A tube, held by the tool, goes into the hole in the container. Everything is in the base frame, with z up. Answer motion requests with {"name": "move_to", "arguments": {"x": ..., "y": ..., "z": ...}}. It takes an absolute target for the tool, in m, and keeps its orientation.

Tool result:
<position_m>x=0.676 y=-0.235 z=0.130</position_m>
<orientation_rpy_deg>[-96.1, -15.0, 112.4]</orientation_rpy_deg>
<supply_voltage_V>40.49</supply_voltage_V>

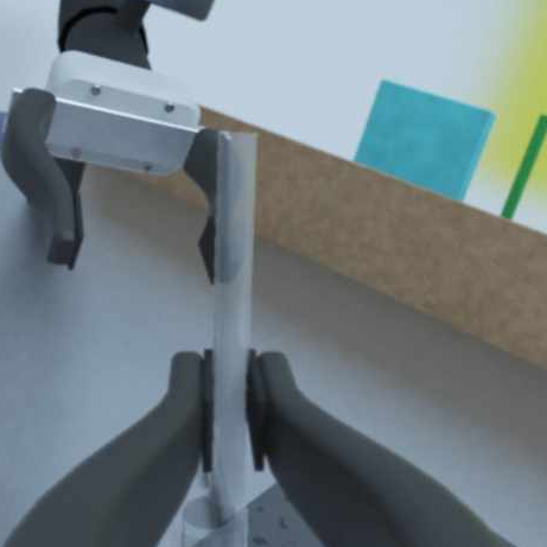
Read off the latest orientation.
[-96.1, -15.0, 112.4]
